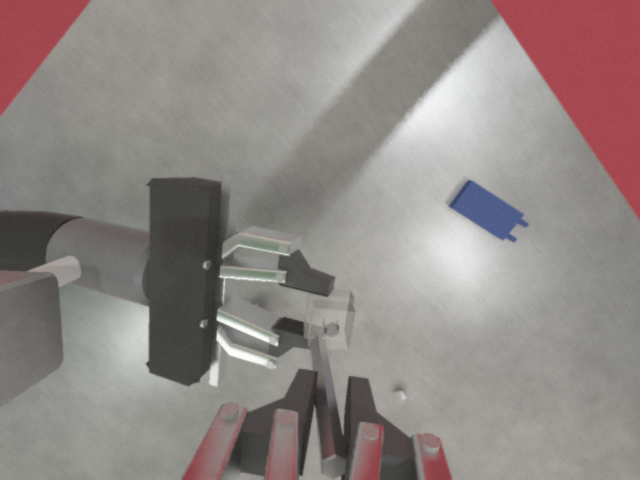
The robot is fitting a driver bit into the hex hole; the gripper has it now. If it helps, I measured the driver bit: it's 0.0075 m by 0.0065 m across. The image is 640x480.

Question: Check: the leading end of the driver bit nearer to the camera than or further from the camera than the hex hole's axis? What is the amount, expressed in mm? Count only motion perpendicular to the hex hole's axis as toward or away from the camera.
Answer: Nearer, 2.3 mm

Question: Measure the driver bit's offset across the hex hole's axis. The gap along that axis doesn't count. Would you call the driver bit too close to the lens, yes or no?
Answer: Yes

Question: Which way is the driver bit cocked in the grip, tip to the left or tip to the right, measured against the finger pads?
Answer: Left

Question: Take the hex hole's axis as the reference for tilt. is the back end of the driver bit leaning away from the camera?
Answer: no

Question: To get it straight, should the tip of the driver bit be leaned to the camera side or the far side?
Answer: Lean it 3° to the camera side.
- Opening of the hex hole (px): [331, 330]
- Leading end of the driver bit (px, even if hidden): [317, 343]
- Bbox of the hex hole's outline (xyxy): [324, 322, 339, 337]
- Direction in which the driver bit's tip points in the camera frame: [-0.08, -0.20, 0.98]
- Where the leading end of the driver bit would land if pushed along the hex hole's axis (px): [315, 328]
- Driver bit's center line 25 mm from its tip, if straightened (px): [322, 382]
